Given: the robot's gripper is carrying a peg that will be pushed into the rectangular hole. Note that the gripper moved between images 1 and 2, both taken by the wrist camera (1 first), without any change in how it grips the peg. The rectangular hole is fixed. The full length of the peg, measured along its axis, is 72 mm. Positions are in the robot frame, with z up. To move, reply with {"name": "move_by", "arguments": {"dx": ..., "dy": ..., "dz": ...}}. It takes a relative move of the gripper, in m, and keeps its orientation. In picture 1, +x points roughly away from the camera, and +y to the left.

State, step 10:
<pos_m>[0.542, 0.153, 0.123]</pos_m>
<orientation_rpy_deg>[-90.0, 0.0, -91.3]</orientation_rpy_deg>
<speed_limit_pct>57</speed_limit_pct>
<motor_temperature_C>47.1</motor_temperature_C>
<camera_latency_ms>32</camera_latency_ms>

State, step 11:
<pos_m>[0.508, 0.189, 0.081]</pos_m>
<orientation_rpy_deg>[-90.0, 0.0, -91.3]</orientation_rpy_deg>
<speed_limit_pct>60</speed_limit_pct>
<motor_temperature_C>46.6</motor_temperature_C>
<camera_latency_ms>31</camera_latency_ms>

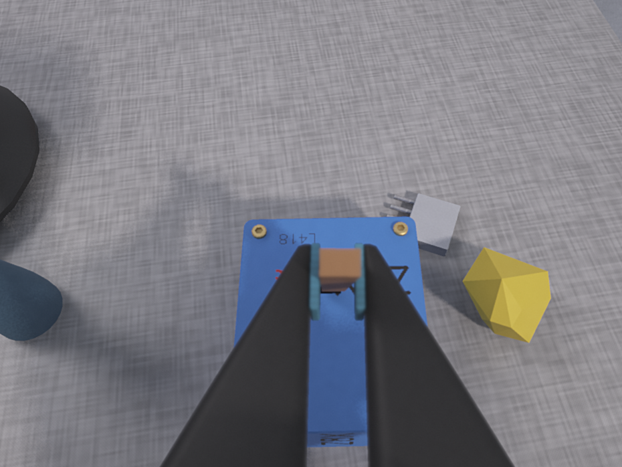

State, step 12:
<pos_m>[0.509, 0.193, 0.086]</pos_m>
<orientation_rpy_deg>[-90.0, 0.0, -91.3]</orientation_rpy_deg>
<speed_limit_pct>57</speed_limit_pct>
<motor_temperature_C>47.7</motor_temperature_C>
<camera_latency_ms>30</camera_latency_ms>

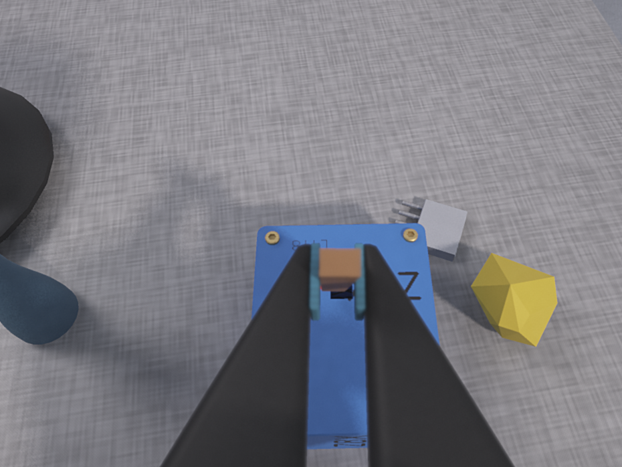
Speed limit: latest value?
57%

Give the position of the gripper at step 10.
[0.542, 0.153, 0.123]
